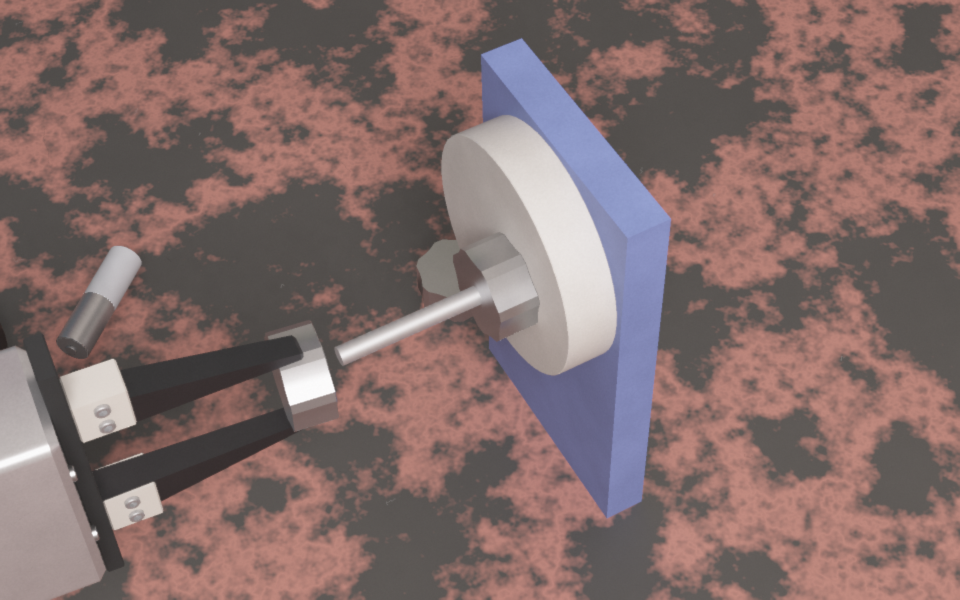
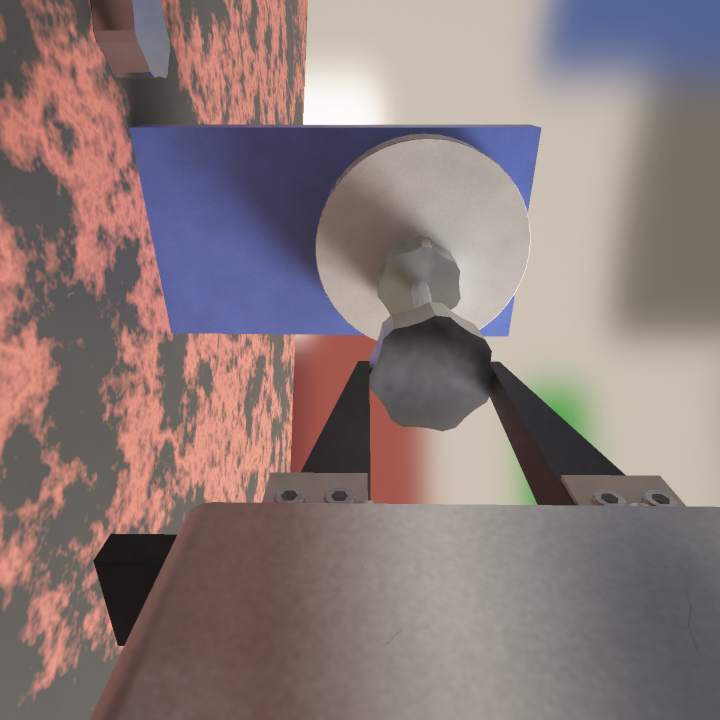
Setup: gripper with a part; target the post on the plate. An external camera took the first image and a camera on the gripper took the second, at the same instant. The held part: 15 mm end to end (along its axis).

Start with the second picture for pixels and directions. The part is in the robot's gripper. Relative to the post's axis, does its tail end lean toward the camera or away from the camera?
Toward
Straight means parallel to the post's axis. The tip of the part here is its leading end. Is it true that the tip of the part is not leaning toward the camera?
Yes
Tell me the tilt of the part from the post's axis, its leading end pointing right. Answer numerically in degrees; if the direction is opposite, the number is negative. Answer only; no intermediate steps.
-2
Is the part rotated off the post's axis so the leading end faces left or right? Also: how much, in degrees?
Left, 2°
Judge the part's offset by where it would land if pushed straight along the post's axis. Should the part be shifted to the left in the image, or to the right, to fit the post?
It should be shifted to the right.
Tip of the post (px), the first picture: (338, 356)
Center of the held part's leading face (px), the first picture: (323, 368)
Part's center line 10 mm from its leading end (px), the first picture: (293, 377)
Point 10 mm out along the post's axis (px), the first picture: (310, 369)
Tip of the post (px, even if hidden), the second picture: (433, 348)
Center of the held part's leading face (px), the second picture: (426, 357)
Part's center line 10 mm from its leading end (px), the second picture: (430, 370)
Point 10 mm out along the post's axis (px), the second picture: (436, 364)
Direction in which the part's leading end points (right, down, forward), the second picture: [0.02, -0.35, 0.94]
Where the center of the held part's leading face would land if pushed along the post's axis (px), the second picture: (424, 348)
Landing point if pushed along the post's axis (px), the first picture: (339, 361)
